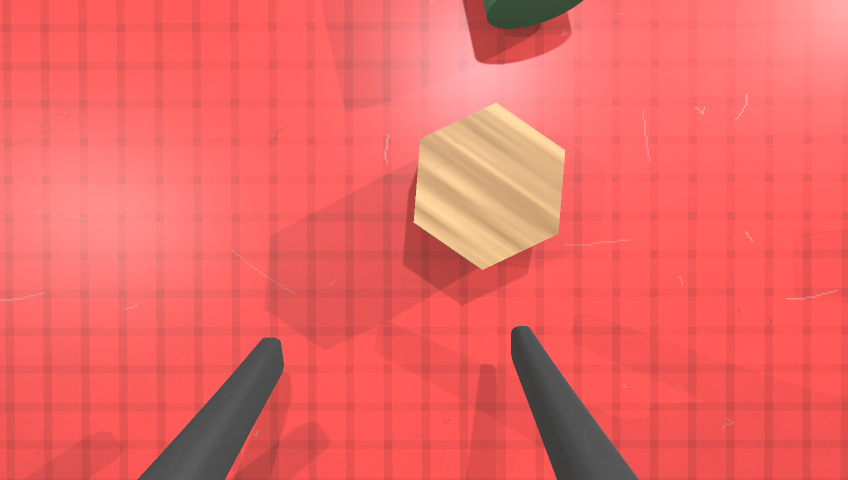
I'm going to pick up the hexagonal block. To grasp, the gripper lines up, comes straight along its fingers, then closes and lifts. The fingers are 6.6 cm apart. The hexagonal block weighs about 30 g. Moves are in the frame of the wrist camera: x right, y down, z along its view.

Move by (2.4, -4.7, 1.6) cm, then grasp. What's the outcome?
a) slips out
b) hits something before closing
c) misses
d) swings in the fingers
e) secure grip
e

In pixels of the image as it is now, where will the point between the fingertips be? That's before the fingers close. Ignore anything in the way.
(474, 190)
